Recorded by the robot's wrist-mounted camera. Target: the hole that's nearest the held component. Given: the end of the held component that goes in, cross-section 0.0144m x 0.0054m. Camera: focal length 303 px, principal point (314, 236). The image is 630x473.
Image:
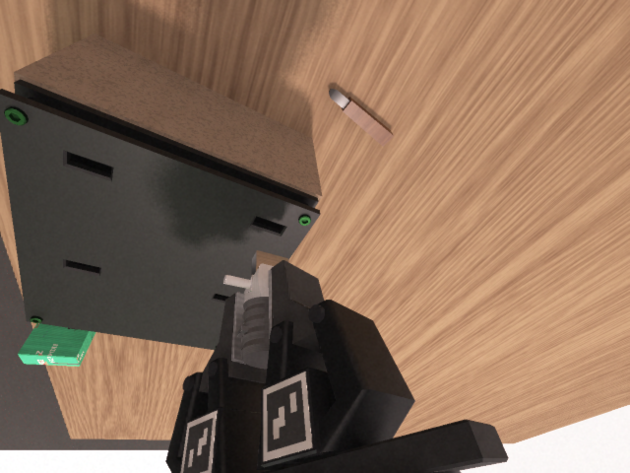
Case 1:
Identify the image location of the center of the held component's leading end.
(270, 258)
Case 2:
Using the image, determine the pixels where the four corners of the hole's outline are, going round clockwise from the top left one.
(256, 217), (285, 227), (280, 235), (251, 225)
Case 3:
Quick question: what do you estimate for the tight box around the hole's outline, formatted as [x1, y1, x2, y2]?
[251, 217, 285, 235]
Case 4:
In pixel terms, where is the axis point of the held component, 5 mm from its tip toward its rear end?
(270, 267)
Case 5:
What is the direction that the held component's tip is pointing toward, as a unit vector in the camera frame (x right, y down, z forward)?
[-0.12, -0.70, 0.71]
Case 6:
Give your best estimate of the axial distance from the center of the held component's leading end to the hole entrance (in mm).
21.4 mm
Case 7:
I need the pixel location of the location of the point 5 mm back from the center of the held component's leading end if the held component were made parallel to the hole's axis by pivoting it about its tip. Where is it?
(270, 267)
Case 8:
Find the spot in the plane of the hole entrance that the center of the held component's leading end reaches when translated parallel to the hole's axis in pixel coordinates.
(271, 224)
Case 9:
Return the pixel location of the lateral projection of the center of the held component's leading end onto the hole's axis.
(267, 259)
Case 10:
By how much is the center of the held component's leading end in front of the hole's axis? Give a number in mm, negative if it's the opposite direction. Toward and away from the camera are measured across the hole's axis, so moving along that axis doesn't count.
1.2
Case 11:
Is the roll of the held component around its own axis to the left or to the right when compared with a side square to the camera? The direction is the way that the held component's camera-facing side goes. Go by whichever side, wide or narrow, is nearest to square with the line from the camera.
Right
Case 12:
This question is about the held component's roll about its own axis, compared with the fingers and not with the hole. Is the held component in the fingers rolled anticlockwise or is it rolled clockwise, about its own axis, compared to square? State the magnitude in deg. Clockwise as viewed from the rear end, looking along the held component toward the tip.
Anticlockwise, 19.2 degrees
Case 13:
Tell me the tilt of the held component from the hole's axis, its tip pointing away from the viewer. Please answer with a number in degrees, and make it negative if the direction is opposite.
-0.4
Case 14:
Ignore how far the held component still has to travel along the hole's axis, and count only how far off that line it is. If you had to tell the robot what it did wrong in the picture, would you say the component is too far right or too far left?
I'd say it's too far right.
